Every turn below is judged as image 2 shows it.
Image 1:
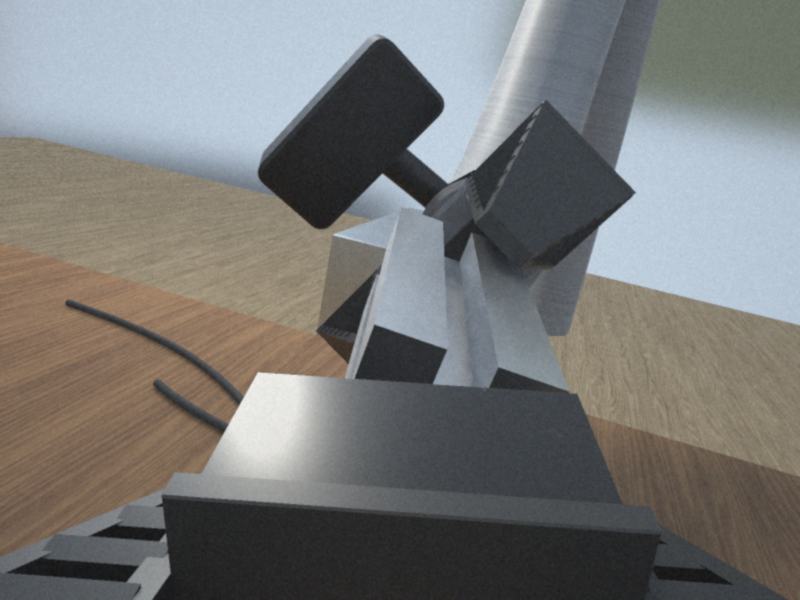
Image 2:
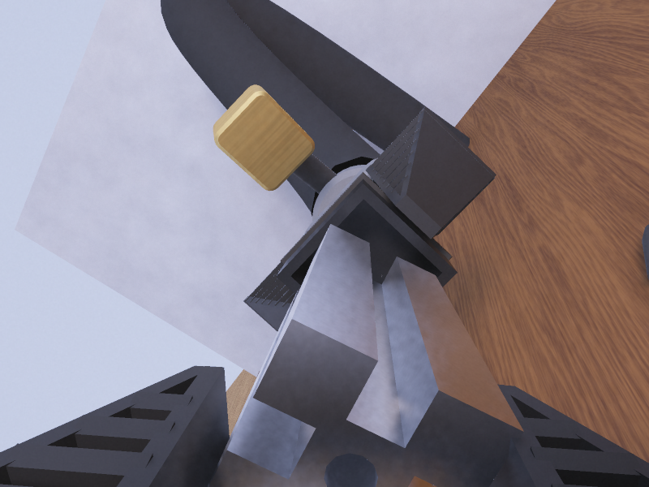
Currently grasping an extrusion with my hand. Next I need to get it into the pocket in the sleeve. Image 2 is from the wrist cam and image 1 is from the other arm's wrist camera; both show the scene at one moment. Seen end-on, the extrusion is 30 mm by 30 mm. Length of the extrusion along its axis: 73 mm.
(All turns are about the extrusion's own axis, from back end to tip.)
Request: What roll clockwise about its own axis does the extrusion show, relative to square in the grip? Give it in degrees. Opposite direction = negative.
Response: 24
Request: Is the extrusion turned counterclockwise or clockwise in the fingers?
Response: Clockwise
